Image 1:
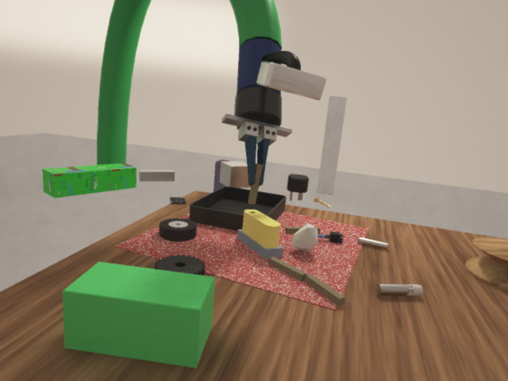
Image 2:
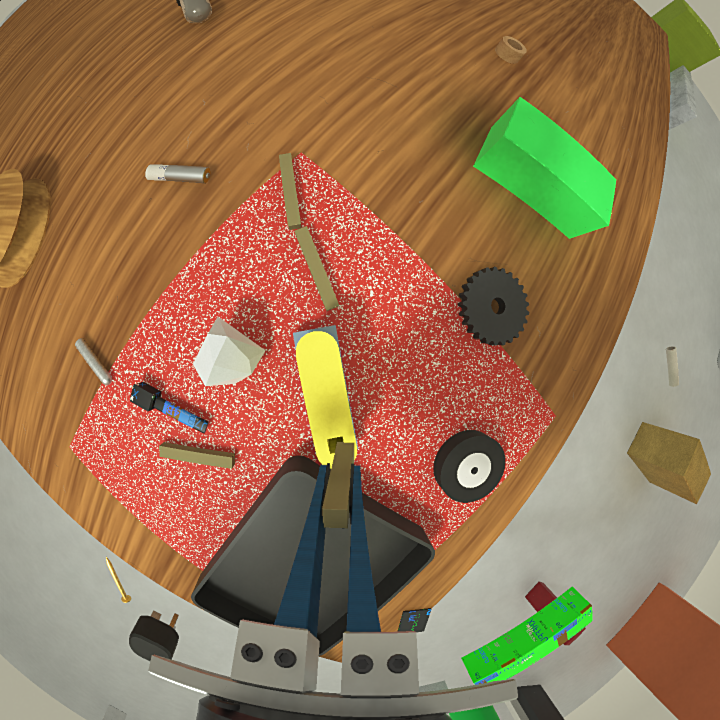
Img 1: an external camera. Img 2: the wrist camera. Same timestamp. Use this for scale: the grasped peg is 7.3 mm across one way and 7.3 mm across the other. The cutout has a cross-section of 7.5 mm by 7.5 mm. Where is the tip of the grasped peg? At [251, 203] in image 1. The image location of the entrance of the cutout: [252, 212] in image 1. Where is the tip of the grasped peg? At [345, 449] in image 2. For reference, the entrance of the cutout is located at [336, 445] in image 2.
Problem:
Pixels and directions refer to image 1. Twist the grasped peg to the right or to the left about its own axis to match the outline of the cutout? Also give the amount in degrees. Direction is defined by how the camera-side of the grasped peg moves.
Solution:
Right, 10 deg

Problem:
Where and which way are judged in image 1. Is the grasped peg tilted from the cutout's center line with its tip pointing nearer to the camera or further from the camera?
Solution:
Nearer

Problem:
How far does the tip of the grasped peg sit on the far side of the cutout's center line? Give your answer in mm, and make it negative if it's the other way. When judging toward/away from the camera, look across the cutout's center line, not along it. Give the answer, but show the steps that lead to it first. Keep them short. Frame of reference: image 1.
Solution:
Image 1: tip at [251, 203], cutout at [252, 212]
Image 2: tip at [345, 449], cutout at [336, 445]
Let g be the gap along the axis, d the offset away from image 1's camera, and s the offset to the right in image 1
s ≈ -2.6 mm
In image 1 it looks 10.5 mm out along the axis: 0.96 g + 0.29 d = 10.5
In image 2 it looks 2.6 mm out along the axis: 0.34 g + 0.83 d - 0.45 s = 2.6
Solving: g = 11.9 mm, d = -3.1 mm
Final answer: -3.1
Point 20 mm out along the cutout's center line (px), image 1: [254, 196]
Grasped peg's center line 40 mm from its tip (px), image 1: [257, 171]
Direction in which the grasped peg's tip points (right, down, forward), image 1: [-0.19, 0.98, 0.10]
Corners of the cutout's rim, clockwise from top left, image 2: [326, 439], [342, 436], [345, 451], [329, 454]
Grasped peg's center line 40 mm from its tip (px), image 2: [337, 503]
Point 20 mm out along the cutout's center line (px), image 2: [338, 461]
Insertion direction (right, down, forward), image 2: [-0.13, -0.10, 0.99]
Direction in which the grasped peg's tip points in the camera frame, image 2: [0.02, -0.19, 0.98]
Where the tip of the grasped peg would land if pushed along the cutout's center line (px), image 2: [343, 440]
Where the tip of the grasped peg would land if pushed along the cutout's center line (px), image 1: [250, 212]

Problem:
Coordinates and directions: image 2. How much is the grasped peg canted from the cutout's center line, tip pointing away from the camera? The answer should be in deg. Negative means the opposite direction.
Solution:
-4

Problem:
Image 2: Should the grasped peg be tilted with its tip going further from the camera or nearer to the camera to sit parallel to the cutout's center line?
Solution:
Further
